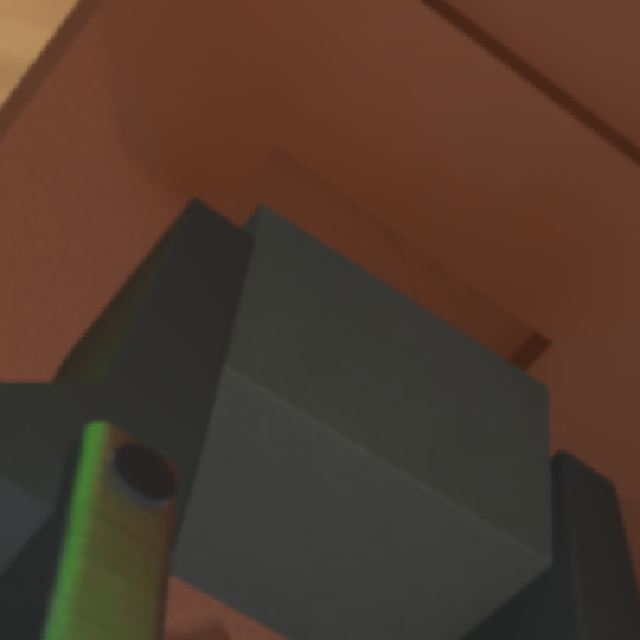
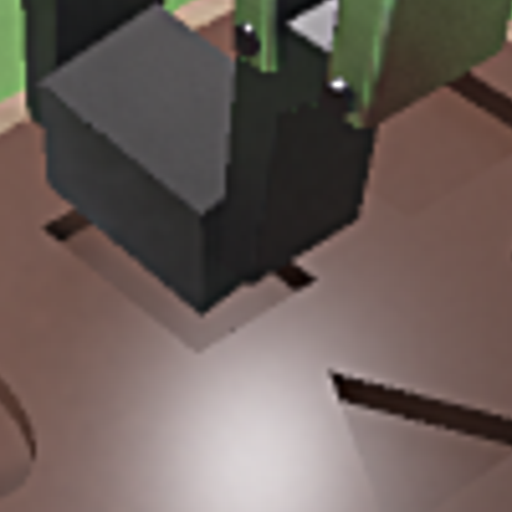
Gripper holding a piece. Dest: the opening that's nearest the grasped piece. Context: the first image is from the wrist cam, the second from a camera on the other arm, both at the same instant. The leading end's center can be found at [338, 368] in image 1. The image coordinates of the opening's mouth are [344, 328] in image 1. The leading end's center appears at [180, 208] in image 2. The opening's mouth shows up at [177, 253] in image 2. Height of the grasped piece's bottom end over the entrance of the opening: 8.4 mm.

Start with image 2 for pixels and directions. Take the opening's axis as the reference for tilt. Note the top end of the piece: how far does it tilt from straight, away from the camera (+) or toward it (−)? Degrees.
-8.4°
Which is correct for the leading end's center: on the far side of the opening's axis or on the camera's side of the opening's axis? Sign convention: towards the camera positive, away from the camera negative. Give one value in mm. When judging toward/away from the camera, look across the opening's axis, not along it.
-0.5
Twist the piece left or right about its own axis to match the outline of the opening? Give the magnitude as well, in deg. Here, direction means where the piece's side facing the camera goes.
Left, 0.4°
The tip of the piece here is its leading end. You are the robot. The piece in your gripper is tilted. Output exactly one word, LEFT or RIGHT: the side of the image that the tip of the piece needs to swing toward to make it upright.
LEFT
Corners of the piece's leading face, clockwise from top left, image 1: [262, 202], [547, 385], [404, 514], [130, 351]
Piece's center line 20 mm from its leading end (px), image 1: [316, 521]
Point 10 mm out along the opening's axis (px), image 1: [337, 382]
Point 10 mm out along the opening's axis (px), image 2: [180, 203]
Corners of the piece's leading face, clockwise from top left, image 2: [47, 186], [160, 108], [316, 232], [201, 317]
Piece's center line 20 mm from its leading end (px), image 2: [178, 116]
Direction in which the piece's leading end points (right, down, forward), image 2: [0.09, 0.61, 0.79]
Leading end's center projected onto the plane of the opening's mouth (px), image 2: [177, 250]
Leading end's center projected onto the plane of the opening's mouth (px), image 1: [343, 324]
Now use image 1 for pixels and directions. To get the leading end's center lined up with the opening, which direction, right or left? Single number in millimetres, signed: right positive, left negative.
+0.1
